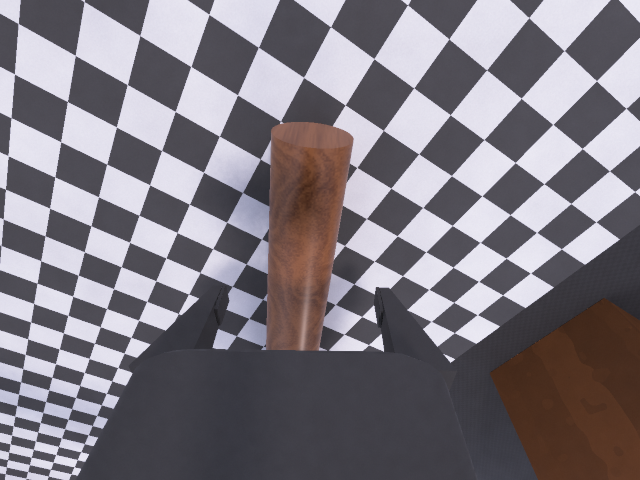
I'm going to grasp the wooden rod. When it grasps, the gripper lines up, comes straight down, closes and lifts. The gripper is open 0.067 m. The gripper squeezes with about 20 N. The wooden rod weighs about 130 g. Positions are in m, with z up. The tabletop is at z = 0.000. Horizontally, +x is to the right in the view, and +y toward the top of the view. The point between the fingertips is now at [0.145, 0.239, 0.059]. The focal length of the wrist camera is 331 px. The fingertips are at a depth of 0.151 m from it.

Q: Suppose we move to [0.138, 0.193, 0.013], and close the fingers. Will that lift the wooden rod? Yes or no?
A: Yes
